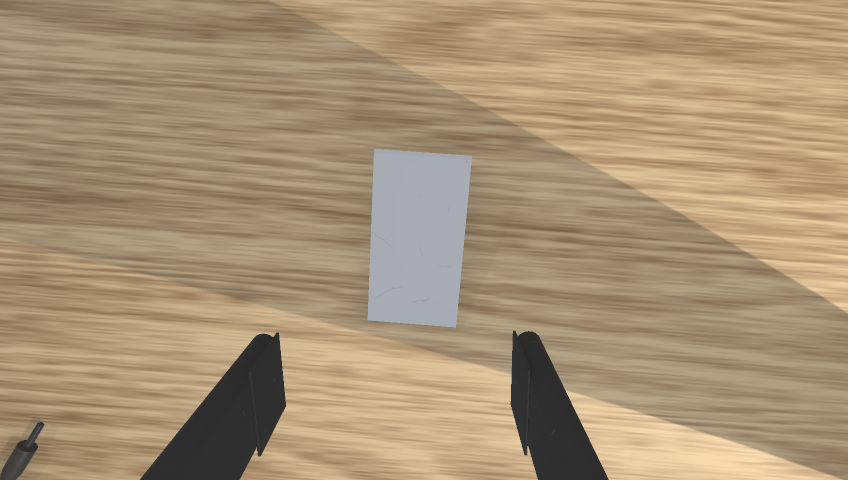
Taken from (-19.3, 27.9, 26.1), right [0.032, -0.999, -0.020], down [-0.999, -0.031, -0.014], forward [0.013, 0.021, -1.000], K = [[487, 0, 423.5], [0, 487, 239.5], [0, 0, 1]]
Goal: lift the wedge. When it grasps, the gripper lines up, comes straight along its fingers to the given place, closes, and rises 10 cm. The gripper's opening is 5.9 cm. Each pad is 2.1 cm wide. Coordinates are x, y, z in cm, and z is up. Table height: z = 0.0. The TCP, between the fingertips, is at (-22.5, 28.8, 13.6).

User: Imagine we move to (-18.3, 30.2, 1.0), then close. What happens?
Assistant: A finger hits the wedge on the way in.
